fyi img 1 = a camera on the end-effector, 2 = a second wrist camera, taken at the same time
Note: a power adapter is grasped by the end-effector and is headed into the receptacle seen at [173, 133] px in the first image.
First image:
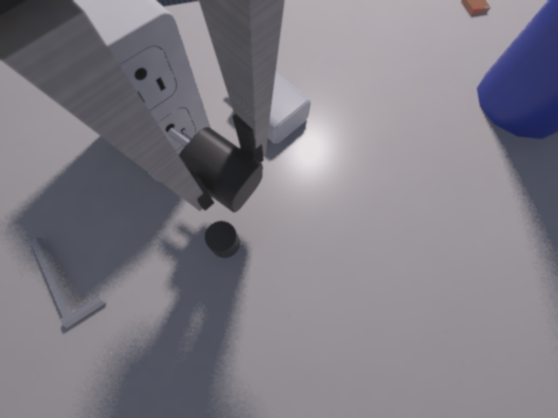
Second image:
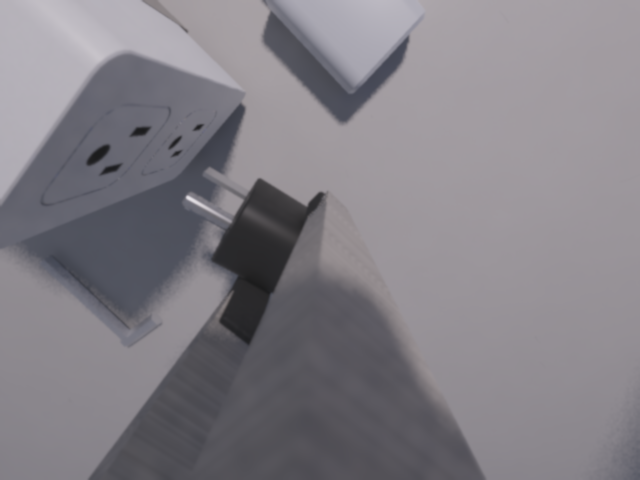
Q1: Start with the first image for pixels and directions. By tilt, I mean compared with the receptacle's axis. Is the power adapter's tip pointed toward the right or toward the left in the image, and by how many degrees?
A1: Toward the left, 9°
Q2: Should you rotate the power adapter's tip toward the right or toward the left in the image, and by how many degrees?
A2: Toward the right, 9°
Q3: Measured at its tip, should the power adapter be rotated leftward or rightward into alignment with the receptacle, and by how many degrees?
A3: Rightward, 9°
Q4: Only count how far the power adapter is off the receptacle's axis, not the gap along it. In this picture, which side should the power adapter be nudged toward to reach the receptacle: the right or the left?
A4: It should be nudged toward the right.
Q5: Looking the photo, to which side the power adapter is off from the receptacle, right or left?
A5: Left
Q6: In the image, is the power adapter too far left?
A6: Yes
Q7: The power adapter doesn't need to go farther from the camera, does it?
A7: Yes, it does.
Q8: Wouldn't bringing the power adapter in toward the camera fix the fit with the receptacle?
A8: No
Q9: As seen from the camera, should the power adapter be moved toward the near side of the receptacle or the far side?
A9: far
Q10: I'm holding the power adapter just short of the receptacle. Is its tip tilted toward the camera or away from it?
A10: Toward the camera.
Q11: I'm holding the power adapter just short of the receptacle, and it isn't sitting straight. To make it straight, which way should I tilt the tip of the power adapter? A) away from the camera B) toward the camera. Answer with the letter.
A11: A
